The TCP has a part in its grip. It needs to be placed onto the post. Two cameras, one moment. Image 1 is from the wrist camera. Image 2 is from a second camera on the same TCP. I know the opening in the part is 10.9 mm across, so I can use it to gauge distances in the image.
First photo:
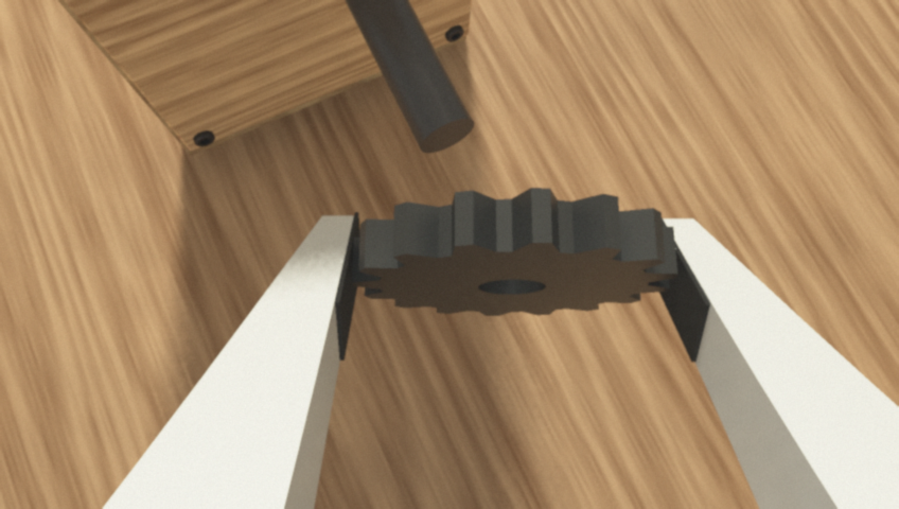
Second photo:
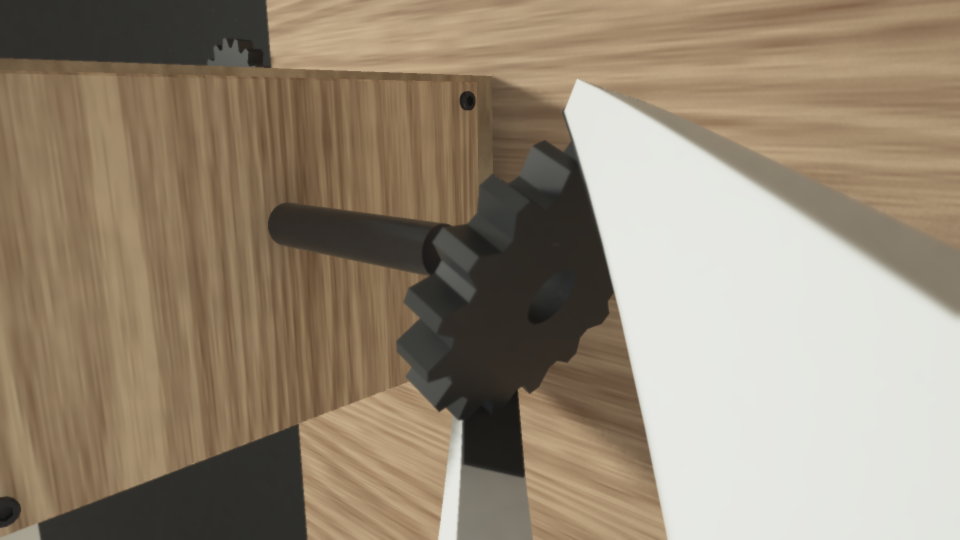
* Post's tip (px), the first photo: [447, 136]
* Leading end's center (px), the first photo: [511, 243]
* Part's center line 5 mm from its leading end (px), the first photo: [511, 272]
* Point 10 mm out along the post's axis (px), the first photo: [472, 184]
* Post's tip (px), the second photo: [442, 250]
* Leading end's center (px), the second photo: [520, 271]
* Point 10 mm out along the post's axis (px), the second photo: [480, 257]
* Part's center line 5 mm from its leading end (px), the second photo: [541, 288]
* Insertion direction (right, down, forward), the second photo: [-0.74, -0.14, 0.66]
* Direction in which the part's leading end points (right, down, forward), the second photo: [-0.66, -0.55, 0.51]
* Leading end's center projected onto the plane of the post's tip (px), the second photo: [424, 254]
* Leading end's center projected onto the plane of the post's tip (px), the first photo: [448, 124]
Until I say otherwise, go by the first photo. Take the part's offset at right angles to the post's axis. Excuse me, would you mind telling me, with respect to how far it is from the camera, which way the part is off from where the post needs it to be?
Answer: Too near the camera
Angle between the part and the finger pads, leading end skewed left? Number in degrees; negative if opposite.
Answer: 0
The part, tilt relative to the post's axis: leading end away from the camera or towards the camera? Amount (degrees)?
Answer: Away, 7°
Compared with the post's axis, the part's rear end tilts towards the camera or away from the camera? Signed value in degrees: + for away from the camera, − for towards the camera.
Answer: -7
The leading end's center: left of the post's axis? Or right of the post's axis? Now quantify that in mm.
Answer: Right, 1 mm
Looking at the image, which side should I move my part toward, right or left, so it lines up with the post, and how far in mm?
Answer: Left, 1 mm
